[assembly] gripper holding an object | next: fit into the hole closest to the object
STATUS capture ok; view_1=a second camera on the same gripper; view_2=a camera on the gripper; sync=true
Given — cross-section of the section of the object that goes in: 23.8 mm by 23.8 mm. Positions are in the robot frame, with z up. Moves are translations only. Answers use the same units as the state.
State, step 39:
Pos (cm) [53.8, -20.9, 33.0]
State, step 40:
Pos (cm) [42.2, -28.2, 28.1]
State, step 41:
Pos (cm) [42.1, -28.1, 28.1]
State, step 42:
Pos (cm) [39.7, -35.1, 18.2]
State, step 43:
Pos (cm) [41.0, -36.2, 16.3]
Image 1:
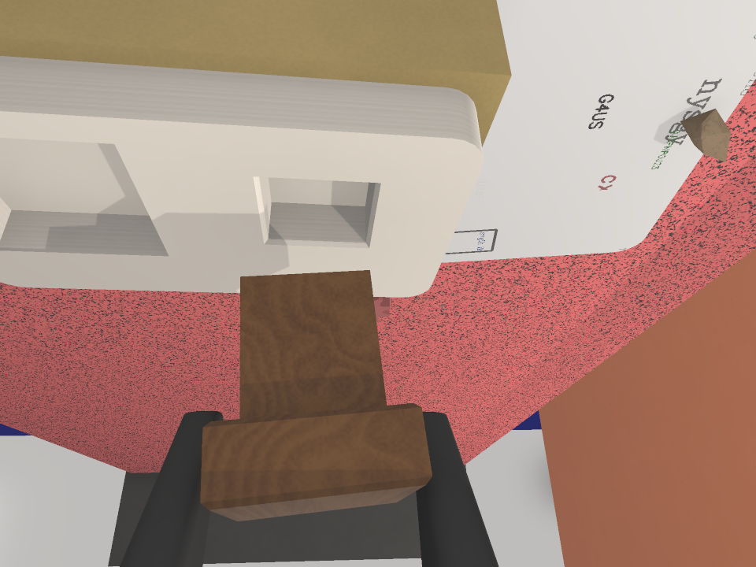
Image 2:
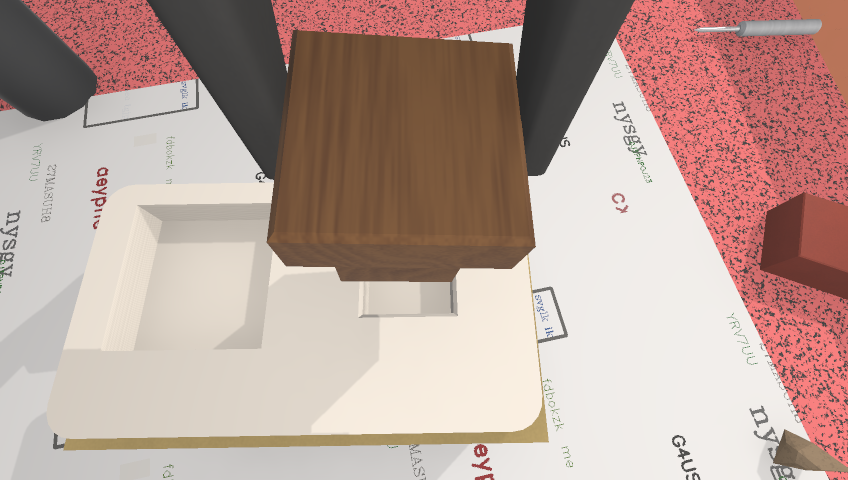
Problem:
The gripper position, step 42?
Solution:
[39.7, -35.1, 18.2]
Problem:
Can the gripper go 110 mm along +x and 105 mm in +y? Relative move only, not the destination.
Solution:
[11.0, 10.5, 0.0]
